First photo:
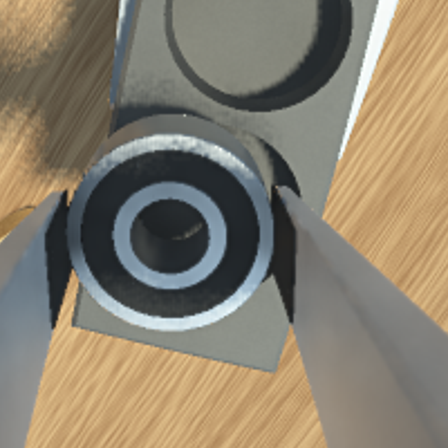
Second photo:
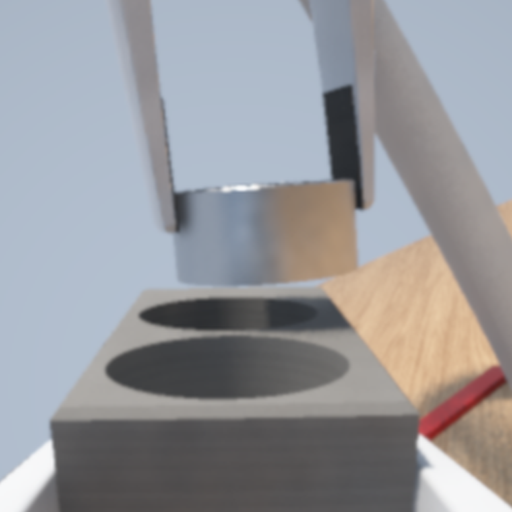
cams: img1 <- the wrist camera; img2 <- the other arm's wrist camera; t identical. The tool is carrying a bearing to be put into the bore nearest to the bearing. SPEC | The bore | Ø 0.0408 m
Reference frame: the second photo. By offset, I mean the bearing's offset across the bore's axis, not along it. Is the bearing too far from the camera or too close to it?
Too close to the camera, by 2.1 mm.
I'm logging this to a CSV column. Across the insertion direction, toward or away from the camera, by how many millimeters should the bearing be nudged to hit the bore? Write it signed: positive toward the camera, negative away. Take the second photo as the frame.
-2.1
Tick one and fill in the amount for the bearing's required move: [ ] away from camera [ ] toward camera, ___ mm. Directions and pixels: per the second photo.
Away from camera, 2.1 mm
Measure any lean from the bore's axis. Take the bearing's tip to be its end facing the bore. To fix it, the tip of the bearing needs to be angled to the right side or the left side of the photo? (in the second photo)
It needs to be angled to the left side.
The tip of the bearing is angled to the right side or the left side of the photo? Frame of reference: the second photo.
It is angled to the right side.
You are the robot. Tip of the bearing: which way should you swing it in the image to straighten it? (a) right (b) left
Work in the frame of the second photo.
b
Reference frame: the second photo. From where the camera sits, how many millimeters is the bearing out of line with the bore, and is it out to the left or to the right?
8.9 mm, to the right
